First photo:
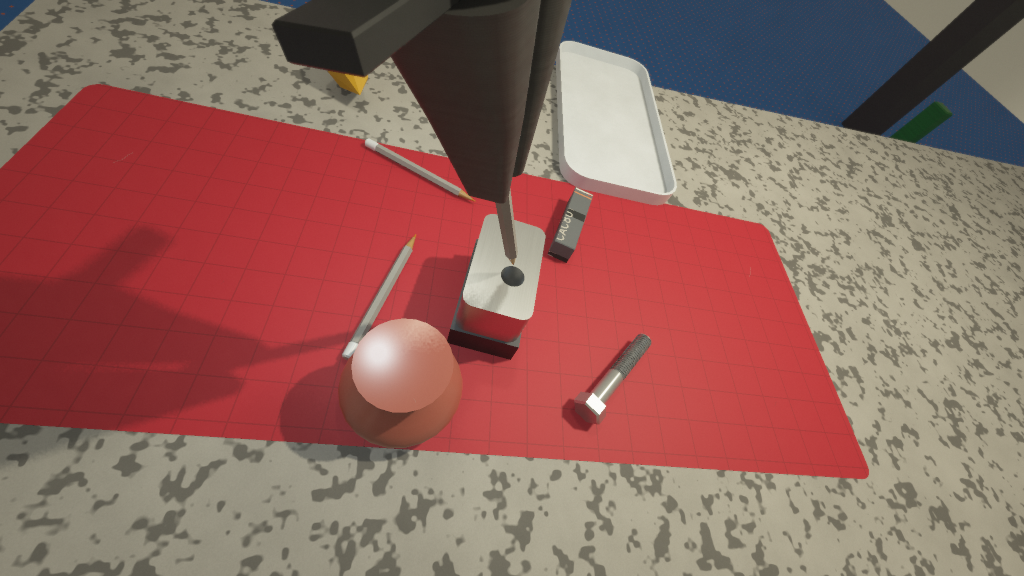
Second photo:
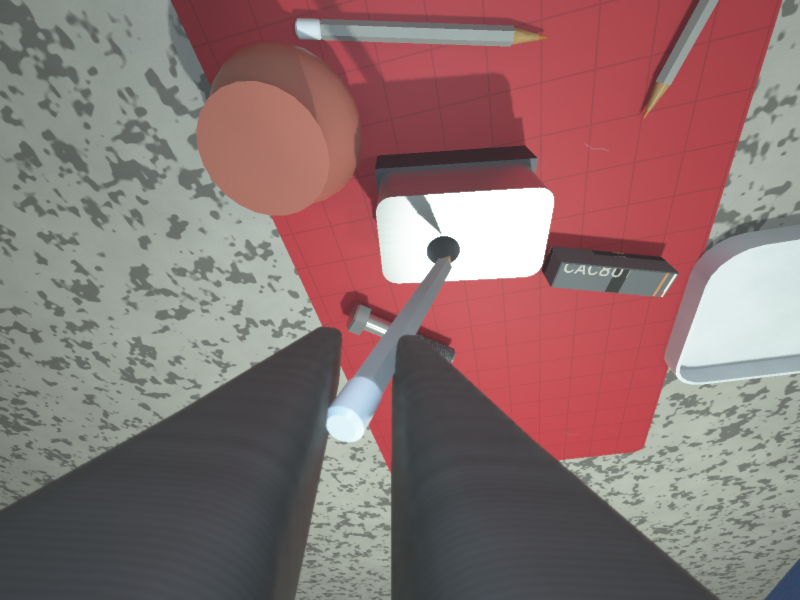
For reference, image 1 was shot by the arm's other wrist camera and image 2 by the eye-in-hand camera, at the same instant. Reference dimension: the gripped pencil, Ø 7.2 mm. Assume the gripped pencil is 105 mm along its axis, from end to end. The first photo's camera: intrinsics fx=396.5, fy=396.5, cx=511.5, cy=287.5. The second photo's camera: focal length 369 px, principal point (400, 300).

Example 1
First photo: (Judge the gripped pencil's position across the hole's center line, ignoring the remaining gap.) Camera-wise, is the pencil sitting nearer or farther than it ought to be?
farther
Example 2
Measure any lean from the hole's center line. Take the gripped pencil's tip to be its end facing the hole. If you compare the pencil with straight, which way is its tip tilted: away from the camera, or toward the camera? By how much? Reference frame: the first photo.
Away from the camera, 18 degrees
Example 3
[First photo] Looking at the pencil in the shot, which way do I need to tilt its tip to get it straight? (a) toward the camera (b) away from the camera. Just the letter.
a
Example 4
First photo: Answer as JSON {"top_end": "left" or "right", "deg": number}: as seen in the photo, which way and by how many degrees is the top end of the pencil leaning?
{"top_end": "left", "deg": 12}
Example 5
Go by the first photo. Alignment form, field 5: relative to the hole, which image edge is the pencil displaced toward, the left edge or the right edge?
Left edge
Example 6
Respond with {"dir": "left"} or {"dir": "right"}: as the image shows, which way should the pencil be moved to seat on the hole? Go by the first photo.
{"dir": "right"}
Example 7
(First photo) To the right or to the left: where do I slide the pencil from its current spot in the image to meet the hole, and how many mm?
To the right, 2.6 mm
